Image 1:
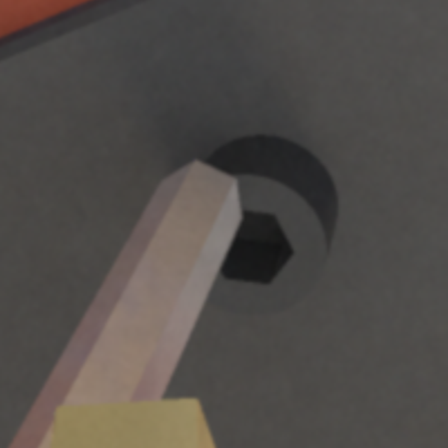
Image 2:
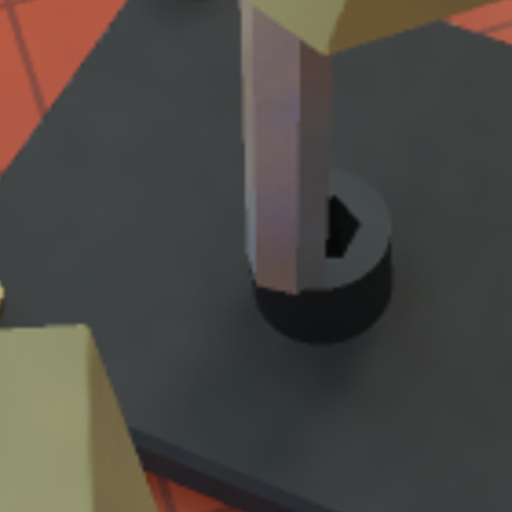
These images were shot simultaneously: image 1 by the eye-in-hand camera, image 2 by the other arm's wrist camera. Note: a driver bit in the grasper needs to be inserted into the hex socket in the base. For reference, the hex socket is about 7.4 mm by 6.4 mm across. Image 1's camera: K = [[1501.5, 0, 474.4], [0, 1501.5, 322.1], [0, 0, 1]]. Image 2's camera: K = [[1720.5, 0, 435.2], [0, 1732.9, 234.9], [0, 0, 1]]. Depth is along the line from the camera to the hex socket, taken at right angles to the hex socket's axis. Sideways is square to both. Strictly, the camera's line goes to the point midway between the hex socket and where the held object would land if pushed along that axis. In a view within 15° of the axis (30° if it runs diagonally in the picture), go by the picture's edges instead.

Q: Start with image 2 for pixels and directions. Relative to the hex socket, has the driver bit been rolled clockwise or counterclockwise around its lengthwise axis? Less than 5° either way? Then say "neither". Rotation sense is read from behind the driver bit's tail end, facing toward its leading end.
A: Clockwise
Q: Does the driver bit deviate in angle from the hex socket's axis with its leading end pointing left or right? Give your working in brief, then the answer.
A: Leading end at (286,264)
20 mm back along its center line: (286,110)
If it were straight, that would be at (268,112)
The difference has a component of 18.9 px right
At about 13.81 px/mm, that's 18.9 / 13.81 = 1.4 mm
Its tail end leans asin(1.4 / 20) = 4° that way, so its leading end points left
So: Left
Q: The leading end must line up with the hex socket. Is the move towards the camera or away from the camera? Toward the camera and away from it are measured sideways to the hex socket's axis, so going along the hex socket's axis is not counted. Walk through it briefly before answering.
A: Image 2: leading end at (286,264), hex socket at (318,227)
Image 1: leading end at (203,197), hex socket at (249,246)
Let g be the gap along the axis, d the offset away from image 2's camera, and s the offset to the right in image 2
s ≈ -3.0 mm
In image 2 it looks -2.7 mm out along the axis: 0.57 g + 0.82 d + 0.01 s = -2.7
In image 1 it looks -4.6 mm across the axis (right is positive): 0.97 d - 0.24 s = -4.6
Solving: g = 3.2 mm, d = -5.5 mm
So: Away
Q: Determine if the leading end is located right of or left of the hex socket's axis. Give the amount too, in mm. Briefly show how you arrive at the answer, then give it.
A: Leading end at (286,264), hex socket at (318,227)
Gap along the axis ≈ 3.3 mm
Pushed straight in, it lands at (288,286)
Its miss has a component of 35.5 px left
Scale that way ≈ 11.83 px/mm
Offset = 35.5 / 11.83 = 3.0 mm
So: Left, 3.0 mm
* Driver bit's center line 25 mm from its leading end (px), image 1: (114,372)
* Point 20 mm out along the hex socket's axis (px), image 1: (202,368)
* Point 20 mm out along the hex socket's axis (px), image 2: (305,78)
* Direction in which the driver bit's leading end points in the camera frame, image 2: [-0.07, 0.57, 0.82]
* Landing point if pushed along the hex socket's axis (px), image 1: (211,180)
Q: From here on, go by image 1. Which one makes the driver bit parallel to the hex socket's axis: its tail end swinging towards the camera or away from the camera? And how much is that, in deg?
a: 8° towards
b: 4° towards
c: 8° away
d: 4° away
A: b
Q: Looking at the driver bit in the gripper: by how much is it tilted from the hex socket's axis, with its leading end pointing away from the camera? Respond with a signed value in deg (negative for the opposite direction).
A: -4
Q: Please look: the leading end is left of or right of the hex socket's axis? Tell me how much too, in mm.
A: Left, 4.8 mm
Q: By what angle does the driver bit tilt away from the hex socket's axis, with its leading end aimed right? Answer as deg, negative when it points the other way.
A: 1
